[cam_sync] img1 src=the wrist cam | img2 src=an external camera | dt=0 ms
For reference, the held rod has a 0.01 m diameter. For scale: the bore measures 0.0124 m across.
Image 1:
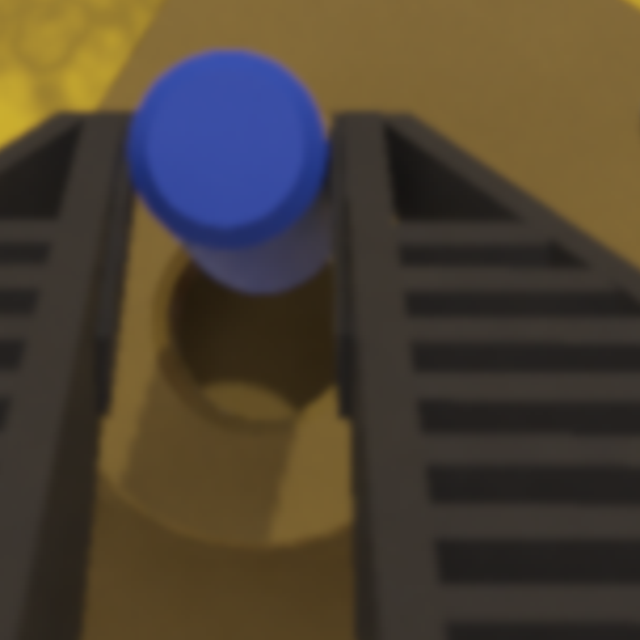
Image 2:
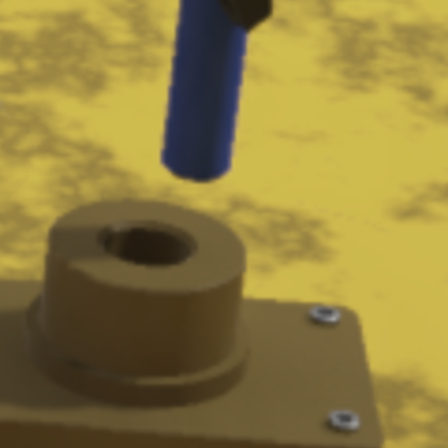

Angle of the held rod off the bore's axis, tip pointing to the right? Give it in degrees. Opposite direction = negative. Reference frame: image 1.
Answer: 1.0
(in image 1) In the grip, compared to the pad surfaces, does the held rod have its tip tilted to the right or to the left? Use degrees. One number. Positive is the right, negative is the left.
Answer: 2.9
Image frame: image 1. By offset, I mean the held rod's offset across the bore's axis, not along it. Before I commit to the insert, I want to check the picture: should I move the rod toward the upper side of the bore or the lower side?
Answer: Move it toward the lower side in the picture.
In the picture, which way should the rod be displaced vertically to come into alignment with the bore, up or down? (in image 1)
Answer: Down
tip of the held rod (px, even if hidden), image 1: (263, 211)
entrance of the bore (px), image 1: (260, 321)
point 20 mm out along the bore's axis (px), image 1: (246, 309)
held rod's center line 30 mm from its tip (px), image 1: (230, 155)
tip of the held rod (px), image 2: (194, 170)
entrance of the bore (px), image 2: (147, 242)
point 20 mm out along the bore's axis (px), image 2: (162, 114)
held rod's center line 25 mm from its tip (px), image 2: (215, 5)
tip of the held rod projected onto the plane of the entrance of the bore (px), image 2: (186, 236)
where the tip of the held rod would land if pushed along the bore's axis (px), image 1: (269, 223)
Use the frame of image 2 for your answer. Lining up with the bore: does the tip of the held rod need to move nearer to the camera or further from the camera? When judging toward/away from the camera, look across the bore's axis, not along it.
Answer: nearer
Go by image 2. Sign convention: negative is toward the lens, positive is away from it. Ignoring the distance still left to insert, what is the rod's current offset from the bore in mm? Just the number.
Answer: 3.3
